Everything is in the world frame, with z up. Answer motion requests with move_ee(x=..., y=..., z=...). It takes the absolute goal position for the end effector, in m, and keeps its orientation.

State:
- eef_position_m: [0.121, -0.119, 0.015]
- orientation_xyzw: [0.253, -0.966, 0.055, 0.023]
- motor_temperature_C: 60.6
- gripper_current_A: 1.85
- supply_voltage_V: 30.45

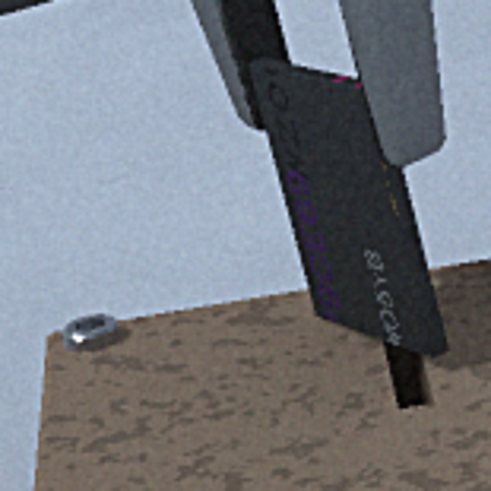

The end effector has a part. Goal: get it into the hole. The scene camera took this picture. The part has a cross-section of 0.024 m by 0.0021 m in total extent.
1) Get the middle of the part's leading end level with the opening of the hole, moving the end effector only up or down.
move_ee(x=0.121, y=-0.119, z=0.014)
